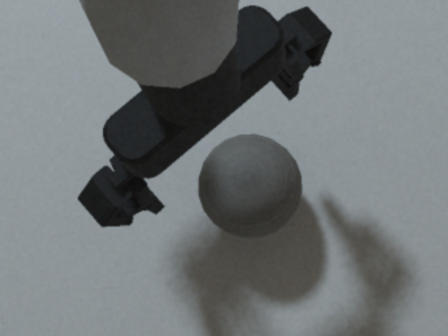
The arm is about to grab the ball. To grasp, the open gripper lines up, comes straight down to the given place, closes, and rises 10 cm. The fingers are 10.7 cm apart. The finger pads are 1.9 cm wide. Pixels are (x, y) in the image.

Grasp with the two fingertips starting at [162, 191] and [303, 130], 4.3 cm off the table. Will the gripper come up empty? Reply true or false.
false
